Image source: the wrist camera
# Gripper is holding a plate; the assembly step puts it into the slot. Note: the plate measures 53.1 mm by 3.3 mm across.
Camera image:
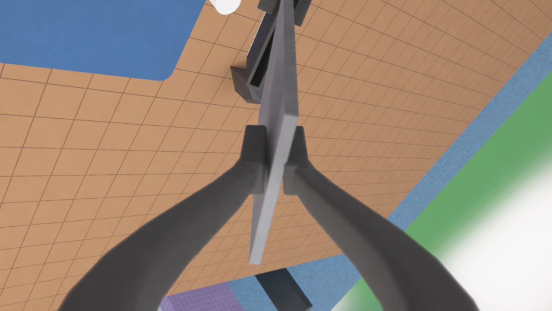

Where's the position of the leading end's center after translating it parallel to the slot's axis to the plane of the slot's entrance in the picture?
(273, 43)
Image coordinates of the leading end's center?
(274, 55)
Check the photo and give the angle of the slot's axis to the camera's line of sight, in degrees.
19°
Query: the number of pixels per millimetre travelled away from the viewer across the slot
2.5
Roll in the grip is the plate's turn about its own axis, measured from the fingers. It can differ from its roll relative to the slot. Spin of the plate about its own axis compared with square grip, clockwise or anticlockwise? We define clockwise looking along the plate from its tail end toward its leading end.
Clockwise
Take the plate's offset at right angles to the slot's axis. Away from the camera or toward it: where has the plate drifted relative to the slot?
Away from it
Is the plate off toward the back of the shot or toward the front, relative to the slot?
Toward the back
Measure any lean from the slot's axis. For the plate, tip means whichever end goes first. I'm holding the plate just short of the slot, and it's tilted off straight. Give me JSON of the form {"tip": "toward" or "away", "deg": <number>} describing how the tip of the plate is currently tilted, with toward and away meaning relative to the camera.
{"tip": "toward", "deg": 6}
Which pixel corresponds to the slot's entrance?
(280, 28)
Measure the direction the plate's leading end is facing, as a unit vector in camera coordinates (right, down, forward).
[0.01, -0.63, 0.78]
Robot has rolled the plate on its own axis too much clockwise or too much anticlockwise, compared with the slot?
anticlockwise
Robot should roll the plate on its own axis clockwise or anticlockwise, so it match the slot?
clockwise
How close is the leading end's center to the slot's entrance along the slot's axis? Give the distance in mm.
12.6 mm
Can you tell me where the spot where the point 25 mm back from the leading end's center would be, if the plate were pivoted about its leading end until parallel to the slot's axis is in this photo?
(276, 83)
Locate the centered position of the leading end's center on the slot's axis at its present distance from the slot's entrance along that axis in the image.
(281, 39)
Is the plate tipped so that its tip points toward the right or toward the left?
Its tip points toward the right.
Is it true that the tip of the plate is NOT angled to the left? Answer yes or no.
yes
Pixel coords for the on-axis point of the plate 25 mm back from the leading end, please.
(273, 89)
